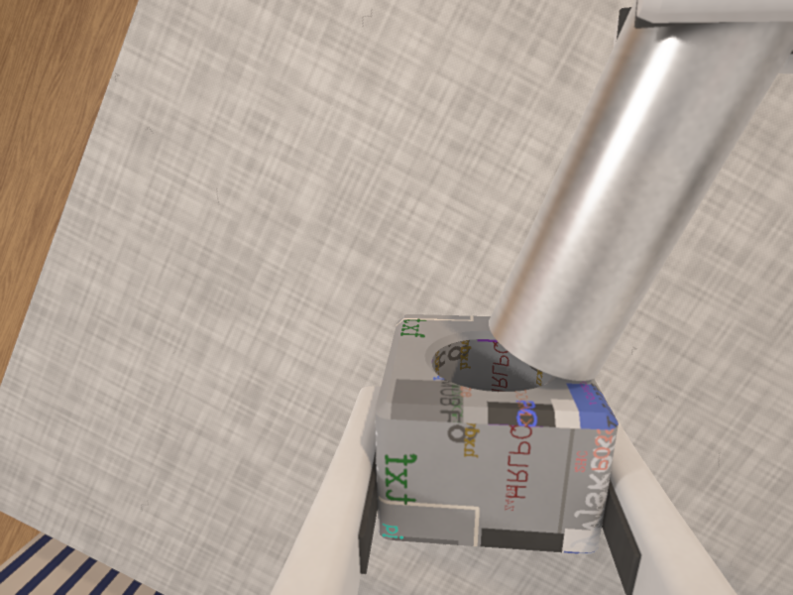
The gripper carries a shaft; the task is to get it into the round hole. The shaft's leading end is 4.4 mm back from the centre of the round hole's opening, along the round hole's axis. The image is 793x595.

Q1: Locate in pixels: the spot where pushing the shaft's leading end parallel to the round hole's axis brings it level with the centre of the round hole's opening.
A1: (540, 365)
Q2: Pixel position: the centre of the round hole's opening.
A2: (491, 357)
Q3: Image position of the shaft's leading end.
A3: (543, 343)
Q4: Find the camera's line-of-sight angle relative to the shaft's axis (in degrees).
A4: 67
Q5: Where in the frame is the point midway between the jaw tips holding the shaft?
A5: (626, 17)
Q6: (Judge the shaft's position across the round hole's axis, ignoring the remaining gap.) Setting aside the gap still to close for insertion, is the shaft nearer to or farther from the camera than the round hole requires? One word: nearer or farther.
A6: nearer
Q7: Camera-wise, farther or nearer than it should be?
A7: Nearer
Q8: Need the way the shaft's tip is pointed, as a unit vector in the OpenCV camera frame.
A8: [-0.30, 0.86, 0.42]
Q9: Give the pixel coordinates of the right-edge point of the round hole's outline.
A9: (553, 364)
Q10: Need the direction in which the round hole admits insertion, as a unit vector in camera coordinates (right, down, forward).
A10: [0.01, 0.94, 0.33]
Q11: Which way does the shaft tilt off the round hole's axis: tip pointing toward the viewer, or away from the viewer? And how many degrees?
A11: 1° away
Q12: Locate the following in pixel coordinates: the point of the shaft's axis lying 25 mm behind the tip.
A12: (611, 212)
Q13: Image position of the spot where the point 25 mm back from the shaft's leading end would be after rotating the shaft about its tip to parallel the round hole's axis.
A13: (557, 200)
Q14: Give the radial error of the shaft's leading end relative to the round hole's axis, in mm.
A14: 9
